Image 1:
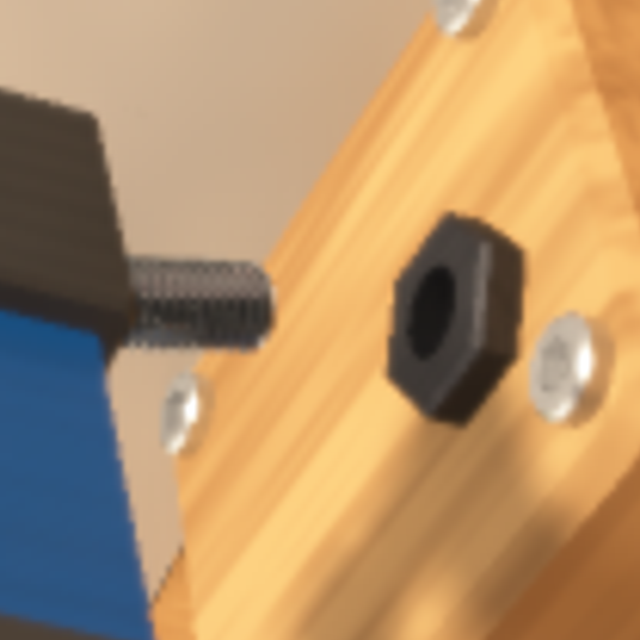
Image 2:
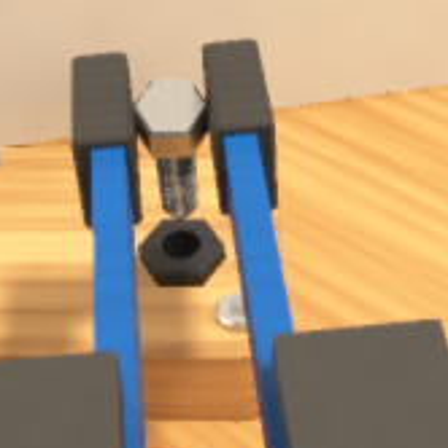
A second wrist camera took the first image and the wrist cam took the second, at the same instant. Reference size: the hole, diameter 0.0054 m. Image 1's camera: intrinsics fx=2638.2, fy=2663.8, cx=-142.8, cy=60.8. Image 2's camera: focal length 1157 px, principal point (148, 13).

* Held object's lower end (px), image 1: (252, 306)
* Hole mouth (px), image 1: (431, 311)
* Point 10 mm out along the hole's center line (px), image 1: (270, 269)
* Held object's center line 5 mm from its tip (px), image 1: (175, 304)
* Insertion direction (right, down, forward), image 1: [0.94, 0.25, 0.23]
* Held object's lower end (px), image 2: (179, 202)
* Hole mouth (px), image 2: (181, 244)
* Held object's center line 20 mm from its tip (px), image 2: (171, 119)
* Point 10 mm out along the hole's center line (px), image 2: (175, 191)
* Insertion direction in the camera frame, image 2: [0.09, 0.82, 0.57]
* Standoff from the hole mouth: 12.2 mm
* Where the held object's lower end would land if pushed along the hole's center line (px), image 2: (186, 268)
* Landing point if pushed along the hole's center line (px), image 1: (453, 358)
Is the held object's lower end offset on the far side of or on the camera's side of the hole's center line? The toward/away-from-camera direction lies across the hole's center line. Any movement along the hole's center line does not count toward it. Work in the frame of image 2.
Camera's side
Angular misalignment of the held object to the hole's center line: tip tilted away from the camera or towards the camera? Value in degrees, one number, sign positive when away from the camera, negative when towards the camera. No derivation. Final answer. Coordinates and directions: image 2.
+18
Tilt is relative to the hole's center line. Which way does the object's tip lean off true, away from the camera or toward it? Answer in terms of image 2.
Away
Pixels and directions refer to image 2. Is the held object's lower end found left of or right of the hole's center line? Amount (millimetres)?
Right, 0.4 mm
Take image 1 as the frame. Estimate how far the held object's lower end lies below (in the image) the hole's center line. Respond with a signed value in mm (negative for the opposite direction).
+2.2
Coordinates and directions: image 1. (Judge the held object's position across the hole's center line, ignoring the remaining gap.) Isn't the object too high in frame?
No
